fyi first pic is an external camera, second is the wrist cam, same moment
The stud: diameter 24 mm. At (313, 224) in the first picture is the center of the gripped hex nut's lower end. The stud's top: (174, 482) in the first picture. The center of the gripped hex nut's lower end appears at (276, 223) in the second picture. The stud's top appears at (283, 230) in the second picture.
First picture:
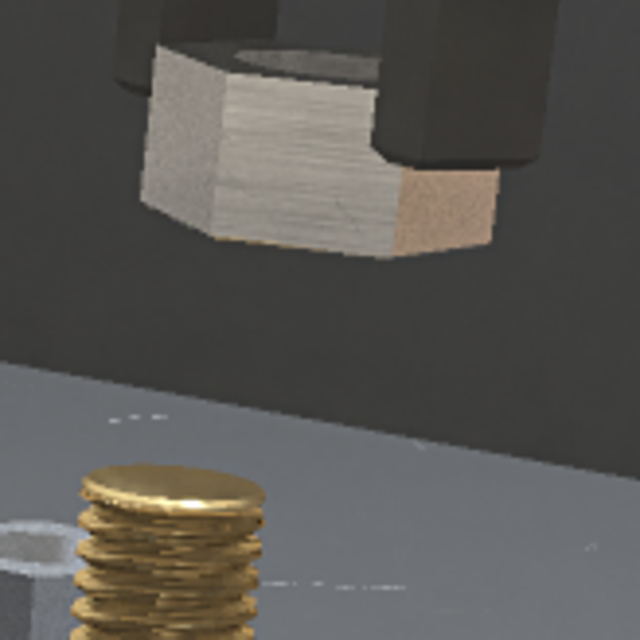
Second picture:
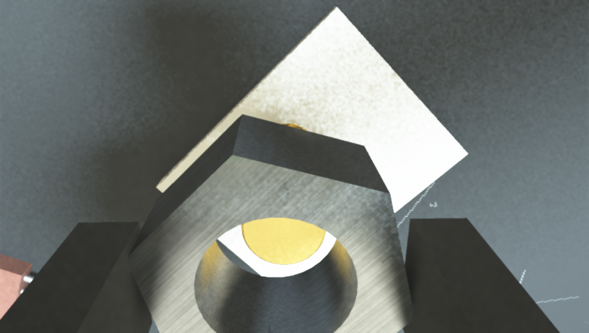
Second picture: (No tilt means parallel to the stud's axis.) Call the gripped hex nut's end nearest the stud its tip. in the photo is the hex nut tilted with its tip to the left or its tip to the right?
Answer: left
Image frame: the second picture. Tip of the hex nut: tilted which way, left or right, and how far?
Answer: 2° to the left
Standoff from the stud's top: 32 mm
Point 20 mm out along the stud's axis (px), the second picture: (281, 273)
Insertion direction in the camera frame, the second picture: [0.00, -0.37, 0.93]
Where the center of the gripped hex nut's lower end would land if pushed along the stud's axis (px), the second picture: (281, 161)
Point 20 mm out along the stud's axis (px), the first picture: (186, 325)
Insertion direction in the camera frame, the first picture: [-0.07, 0.98, 0.17]
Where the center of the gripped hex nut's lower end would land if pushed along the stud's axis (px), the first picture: (292, 471)
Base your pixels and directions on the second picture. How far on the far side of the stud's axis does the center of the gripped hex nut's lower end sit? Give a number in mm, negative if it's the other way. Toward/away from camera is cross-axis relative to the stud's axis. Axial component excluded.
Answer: -20
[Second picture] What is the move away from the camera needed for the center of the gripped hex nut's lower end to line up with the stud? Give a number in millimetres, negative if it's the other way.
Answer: +20
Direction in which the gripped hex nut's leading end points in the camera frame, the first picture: [-0.09, 0.97, 0.21]
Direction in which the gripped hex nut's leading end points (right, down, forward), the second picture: [-0.04, -0.37, 0.93]
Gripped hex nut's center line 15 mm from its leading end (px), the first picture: (327, 107)
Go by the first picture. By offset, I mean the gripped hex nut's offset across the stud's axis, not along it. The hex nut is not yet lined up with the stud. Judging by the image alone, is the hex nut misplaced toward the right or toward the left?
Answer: Toward the right
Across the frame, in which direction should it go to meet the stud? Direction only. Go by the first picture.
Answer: left
